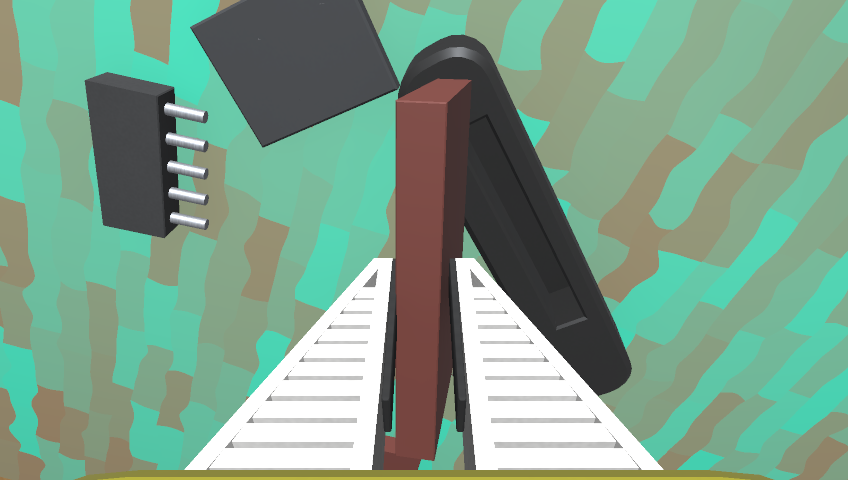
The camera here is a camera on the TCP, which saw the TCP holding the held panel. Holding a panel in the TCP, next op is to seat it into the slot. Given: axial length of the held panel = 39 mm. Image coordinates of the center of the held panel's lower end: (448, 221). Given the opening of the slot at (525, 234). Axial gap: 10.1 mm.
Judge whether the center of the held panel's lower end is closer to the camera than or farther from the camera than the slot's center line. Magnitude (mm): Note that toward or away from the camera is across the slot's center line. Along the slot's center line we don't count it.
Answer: 10.7 mm closer

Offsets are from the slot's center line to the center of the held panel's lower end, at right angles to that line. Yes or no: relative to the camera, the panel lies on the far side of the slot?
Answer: No

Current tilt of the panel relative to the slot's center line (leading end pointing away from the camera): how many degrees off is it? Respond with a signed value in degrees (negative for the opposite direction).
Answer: 9

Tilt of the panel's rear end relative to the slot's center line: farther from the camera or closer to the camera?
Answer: Closer

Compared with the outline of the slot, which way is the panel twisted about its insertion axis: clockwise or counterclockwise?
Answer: It's twisted clockwise.

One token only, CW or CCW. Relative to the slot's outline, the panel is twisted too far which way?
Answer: CW

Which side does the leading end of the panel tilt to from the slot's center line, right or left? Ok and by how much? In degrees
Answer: 4° right

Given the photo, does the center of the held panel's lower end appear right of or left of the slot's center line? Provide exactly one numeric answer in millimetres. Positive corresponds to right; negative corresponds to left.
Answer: -17.4

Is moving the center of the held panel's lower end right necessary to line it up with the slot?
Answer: Yes

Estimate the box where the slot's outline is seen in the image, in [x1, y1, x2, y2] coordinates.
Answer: [454, 117, 584, 327]

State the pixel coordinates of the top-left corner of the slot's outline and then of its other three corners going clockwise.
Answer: (454, 133), (485, 117), (584, 318), (557, 327)

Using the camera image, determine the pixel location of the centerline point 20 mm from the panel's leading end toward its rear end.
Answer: (435, 256)

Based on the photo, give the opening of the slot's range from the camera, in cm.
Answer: 12.9 cm

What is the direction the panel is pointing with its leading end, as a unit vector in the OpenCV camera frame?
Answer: [0.17, -0.36, 0.92]

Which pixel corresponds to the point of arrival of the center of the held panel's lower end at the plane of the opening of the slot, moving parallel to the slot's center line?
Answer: (449, 201)

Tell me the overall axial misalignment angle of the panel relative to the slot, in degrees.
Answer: 10
